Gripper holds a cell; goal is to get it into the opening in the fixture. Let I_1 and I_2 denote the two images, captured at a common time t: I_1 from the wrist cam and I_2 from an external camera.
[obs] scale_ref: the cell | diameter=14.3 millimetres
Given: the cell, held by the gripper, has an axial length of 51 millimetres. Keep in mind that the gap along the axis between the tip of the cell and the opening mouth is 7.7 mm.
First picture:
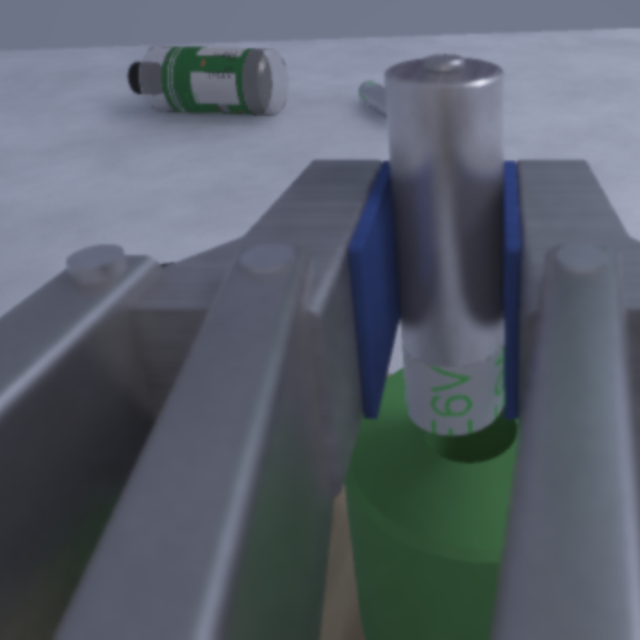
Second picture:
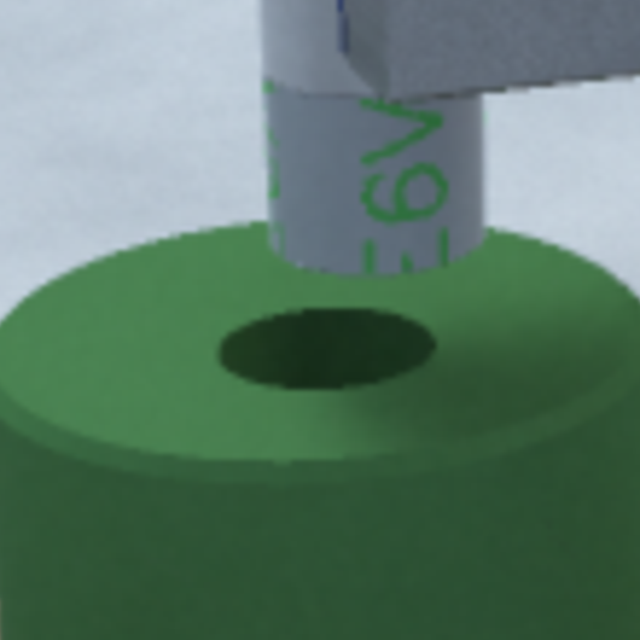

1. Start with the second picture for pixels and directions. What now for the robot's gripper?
Shift the cell 3.8 mm left and 1.2 mm away from the camera. Then slide it straight in.
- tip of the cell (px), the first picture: (454, 403)
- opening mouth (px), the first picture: (470, 428)
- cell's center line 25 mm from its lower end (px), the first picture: (450, 254)
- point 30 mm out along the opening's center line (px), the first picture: (467, 260)
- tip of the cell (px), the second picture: (378, 240)
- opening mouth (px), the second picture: (326, 347)
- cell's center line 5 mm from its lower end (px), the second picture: (375, 167)
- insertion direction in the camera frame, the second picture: [0.06, 0.83, 0.55]
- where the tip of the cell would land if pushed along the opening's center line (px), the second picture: (382, 351)
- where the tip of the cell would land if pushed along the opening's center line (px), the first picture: (455, 443)

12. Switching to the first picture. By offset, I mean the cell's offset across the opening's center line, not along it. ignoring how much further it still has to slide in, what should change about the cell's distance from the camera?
make it farther

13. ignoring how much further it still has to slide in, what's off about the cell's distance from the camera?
it's too close
